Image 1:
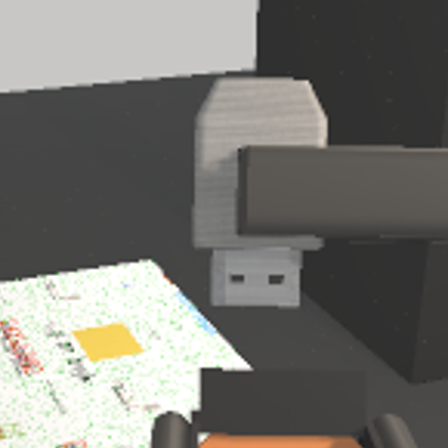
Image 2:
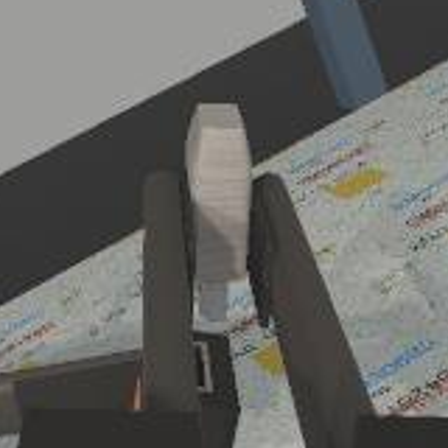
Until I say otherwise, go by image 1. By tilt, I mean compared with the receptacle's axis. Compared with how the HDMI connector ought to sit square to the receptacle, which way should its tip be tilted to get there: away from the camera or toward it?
Toward it

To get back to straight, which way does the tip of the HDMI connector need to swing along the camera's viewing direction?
Toward the camera

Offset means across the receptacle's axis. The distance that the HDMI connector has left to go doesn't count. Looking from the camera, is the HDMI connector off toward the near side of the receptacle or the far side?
Far side

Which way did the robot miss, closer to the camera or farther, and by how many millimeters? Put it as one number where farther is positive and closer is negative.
+1.7 mm

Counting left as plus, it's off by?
3.9 mm

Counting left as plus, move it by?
-3.9 mm
